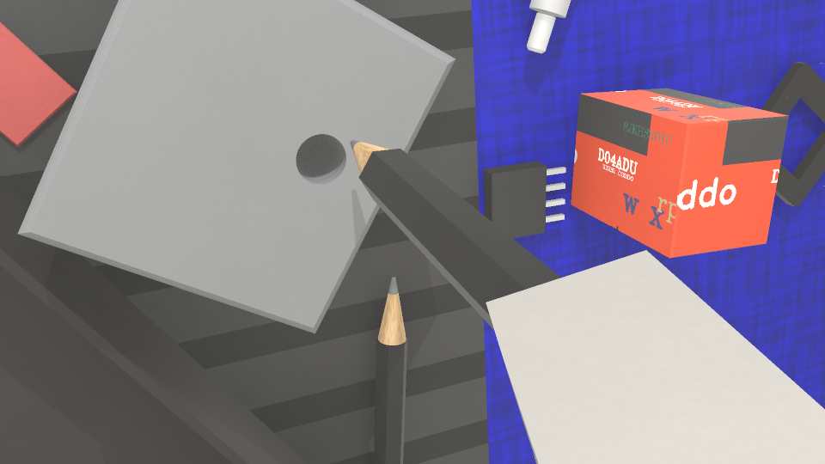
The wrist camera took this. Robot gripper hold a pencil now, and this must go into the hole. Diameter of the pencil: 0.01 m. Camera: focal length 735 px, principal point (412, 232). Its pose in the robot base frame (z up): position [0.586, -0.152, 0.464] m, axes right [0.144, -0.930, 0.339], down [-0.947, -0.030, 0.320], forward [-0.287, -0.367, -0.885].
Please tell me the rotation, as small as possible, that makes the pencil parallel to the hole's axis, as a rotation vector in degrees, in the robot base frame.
[-2, 3, 0]

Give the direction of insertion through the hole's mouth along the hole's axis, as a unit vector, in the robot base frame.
[0.00, 0.00, -1.00]

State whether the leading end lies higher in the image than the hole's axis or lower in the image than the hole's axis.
higher

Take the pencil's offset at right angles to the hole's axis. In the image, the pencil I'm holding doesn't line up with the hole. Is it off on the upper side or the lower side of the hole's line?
upper

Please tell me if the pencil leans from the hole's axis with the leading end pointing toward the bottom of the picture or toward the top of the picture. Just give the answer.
up

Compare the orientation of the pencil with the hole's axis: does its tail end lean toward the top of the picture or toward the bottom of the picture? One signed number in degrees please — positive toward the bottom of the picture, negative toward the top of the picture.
+3

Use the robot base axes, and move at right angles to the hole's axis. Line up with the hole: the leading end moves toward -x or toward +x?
-x

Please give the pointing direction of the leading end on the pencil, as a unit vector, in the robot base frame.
[0.05, 0.03, -1.00]
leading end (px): (352, 142)
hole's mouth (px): (321, 159)
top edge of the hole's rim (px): (320, 134)
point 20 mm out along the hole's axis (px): (347, 185)
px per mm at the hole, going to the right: 4.9
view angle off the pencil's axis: 23°
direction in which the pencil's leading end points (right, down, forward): [-0.36, -0.37, 0.86]
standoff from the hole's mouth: 6.6 mm
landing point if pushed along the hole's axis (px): (344, 135)
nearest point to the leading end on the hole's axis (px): (329, 167)
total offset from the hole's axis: 6.6 mm
